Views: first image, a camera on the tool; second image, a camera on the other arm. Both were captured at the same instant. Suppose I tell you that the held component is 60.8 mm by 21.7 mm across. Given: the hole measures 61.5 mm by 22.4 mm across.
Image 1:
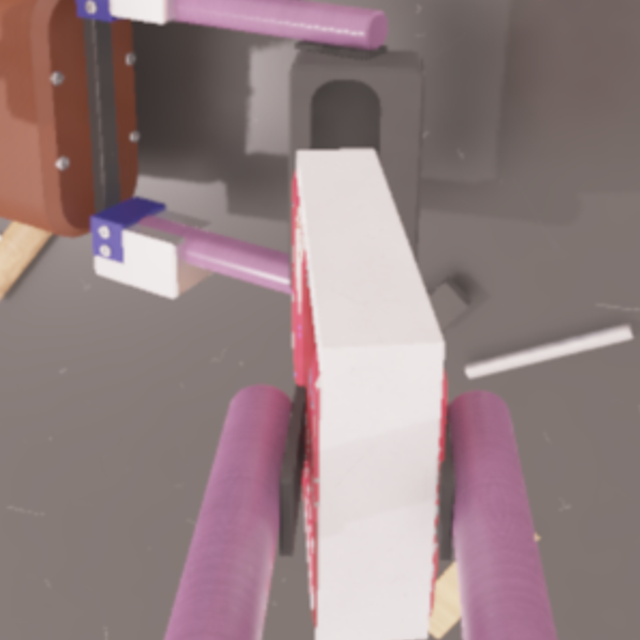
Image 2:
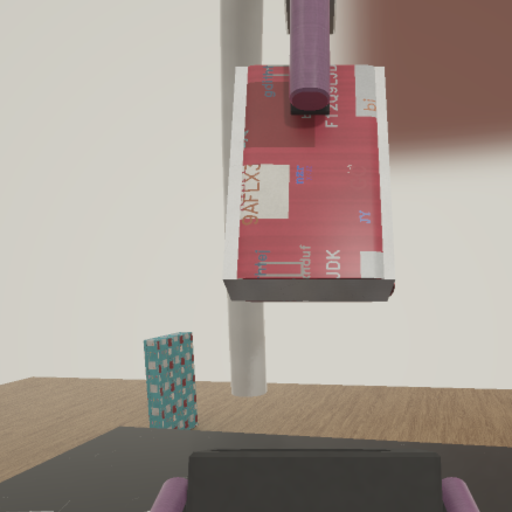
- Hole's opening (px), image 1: (344,171)
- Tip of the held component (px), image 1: (333,259)
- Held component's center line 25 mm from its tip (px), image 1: (342,305)
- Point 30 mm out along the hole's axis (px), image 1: (339,208)
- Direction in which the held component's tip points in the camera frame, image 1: [-0.14, -0.29, 0.95]
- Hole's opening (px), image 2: (300,450)
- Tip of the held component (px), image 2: (310,290)
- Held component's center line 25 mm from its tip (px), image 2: (310,230)
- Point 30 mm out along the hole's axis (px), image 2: (301,363)
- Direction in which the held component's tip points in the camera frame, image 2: [0.00, 0.95, -0.31]
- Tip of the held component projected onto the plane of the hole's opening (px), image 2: (310,450)
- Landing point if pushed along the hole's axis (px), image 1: (343,181)
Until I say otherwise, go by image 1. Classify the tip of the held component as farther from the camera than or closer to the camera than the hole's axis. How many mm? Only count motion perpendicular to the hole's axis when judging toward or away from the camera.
3.3 mm farther
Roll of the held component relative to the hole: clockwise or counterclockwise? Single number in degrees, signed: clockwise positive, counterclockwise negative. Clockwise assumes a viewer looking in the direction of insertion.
0.0
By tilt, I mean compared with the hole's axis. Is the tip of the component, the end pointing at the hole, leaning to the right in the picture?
No
